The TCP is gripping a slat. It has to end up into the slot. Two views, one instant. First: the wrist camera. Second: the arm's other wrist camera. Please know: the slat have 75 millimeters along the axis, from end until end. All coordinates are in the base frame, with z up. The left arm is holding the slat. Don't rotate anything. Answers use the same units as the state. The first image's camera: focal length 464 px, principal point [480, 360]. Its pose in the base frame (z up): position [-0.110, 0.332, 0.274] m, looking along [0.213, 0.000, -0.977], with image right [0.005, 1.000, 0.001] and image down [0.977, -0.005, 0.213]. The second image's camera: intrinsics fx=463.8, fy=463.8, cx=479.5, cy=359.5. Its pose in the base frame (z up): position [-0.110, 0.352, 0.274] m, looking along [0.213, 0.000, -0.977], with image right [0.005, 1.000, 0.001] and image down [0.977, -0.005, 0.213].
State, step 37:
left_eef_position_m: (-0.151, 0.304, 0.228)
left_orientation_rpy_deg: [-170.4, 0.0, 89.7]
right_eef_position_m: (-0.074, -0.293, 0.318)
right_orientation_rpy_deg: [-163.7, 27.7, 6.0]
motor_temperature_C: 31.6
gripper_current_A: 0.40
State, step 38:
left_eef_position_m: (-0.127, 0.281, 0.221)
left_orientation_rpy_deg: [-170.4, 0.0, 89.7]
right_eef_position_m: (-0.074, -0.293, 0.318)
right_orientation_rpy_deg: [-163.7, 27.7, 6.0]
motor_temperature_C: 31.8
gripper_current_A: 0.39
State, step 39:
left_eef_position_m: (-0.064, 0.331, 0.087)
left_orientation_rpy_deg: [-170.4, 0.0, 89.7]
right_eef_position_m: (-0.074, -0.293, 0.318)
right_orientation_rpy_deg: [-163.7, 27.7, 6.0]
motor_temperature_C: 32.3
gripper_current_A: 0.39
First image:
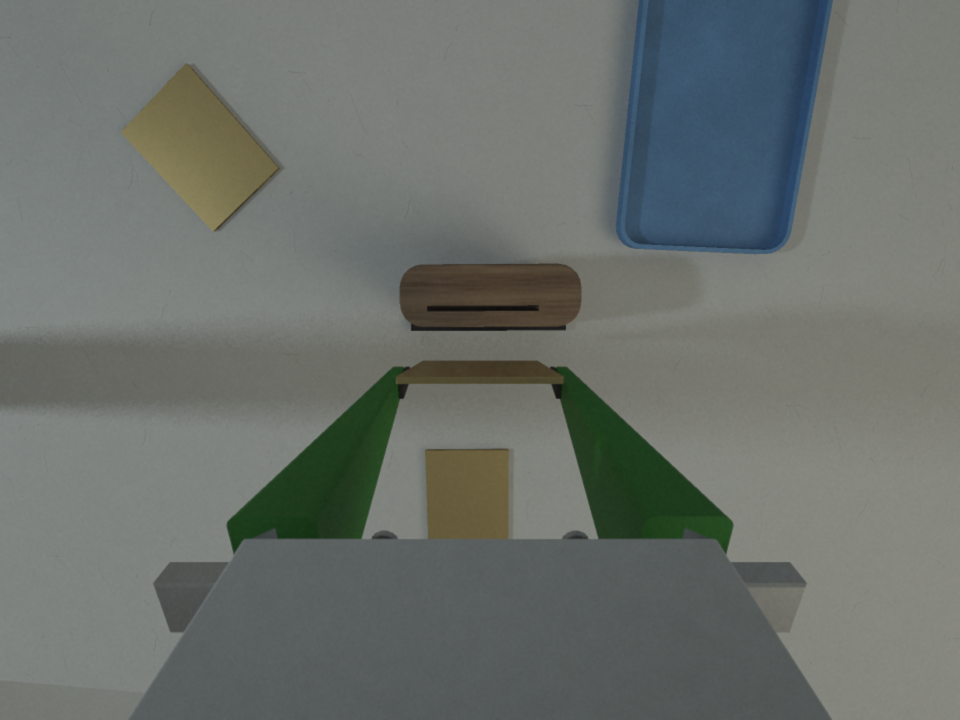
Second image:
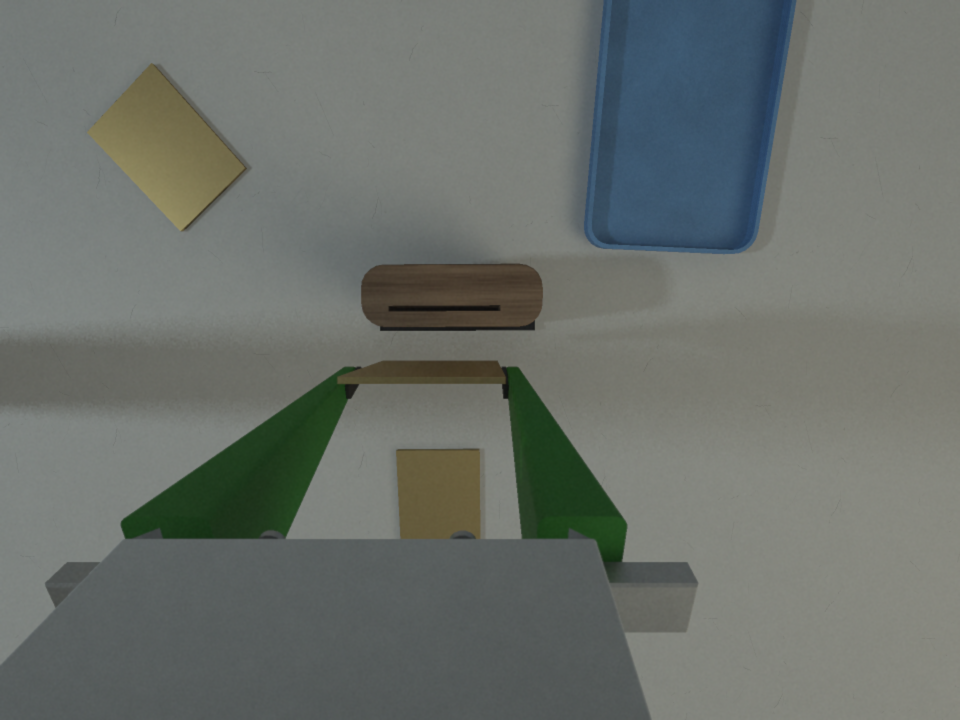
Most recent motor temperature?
32.3 C
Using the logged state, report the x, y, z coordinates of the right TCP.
(-0.074, -0.293, 0.318)
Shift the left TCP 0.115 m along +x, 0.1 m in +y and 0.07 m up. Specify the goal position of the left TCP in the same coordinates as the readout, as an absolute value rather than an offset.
(0.051, 0.431, 0.157)
